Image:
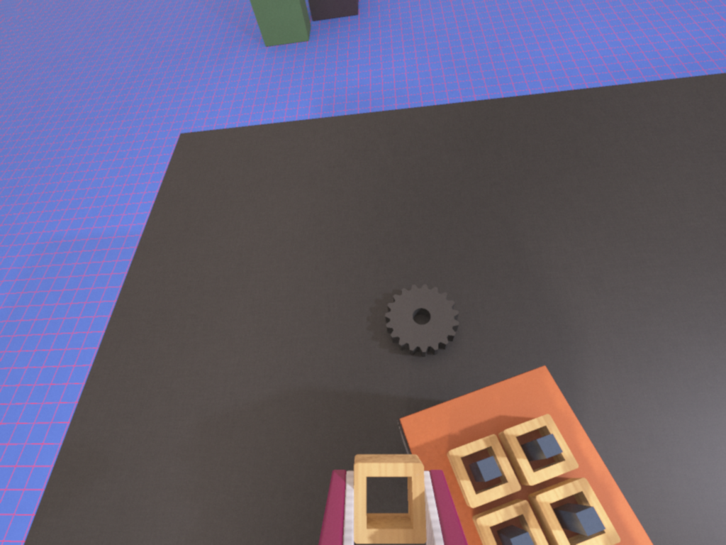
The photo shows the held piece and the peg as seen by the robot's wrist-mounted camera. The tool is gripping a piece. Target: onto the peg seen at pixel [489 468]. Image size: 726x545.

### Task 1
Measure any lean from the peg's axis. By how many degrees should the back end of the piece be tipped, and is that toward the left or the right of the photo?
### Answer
7°, toward the left.
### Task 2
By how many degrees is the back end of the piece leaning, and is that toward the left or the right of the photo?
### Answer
7°, toward the right.
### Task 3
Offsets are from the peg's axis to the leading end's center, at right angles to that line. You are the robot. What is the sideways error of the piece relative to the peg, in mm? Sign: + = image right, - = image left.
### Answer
-35.0 mm
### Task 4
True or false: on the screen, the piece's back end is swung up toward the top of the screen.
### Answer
False
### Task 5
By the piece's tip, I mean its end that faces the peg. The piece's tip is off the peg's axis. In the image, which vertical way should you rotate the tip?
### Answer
Down
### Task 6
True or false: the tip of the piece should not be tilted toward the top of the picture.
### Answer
True
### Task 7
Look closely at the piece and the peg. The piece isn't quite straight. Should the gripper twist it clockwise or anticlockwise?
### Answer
anticlockwise
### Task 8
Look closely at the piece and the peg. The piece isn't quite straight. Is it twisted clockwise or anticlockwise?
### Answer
clockwise
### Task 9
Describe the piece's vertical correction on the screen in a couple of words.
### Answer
Move it up
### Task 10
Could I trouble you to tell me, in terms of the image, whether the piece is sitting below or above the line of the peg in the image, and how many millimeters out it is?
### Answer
Below, 6.1 mm
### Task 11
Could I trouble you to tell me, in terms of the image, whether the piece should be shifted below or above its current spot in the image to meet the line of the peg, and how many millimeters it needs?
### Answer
Above, 6.1 mm
